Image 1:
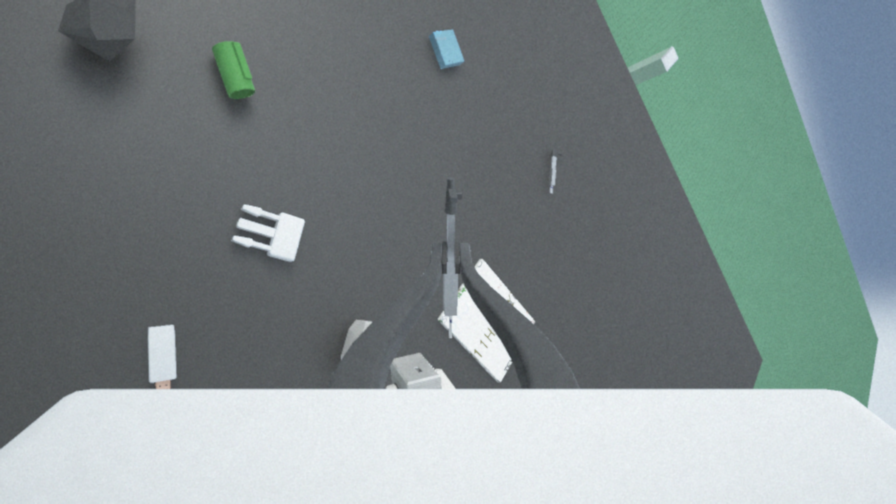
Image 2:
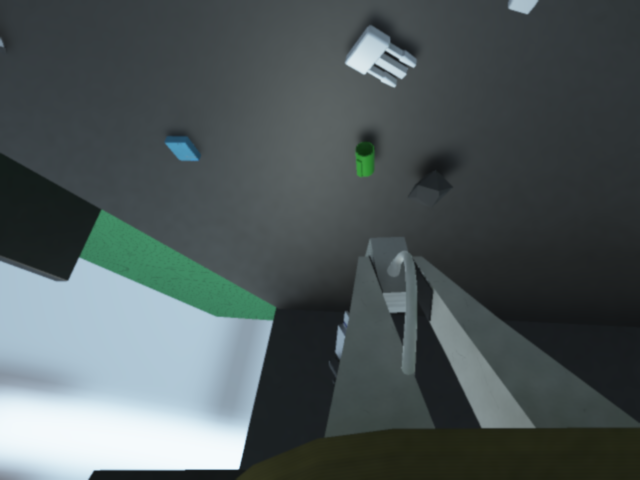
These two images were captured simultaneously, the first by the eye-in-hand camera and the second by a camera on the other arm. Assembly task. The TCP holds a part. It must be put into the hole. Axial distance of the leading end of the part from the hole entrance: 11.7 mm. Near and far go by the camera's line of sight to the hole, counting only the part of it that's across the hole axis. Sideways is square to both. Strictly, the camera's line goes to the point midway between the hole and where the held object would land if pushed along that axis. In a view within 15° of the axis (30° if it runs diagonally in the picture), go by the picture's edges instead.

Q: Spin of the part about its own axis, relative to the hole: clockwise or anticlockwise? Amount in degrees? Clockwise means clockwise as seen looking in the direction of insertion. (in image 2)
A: Unclear from this view: somewhere between 27 deg clockwise and 0 deg. A closer look or another angle would help.

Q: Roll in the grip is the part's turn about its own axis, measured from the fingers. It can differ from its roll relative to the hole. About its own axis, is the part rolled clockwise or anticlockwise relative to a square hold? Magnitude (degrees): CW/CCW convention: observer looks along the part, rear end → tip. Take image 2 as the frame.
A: Can't tell exactly from this view: somewhere between 15 deg clockwise and 13 deg anticlockwise. I'd look again from closer, or from another side.

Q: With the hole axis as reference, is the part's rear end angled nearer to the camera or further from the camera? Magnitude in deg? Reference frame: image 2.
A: Nearer, 9 deg

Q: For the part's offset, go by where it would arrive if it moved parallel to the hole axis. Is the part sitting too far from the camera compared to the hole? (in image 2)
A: No

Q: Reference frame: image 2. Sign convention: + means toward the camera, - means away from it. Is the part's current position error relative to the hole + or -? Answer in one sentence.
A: The error is +.

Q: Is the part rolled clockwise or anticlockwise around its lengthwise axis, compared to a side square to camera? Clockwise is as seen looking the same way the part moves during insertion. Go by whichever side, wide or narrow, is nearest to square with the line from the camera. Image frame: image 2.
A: Clockwise
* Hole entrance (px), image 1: x=418, y=369
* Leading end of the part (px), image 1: x=450, y=335
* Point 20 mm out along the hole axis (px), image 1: x=414, y=318
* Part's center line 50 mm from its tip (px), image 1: x=450, y=206
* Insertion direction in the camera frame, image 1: [0.06, 0.98, 0.19]
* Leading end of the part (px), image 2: x=348, y=314
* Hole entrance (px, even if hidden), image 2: x=384, y=293
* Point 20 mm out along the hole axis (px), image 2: x=375, y=316
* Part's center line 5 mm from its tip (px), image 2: x=347, y=321
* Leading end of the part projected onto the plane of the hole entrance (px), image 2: x=351, y=300
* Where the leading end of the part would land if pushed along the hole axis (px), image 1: x=452, y=364
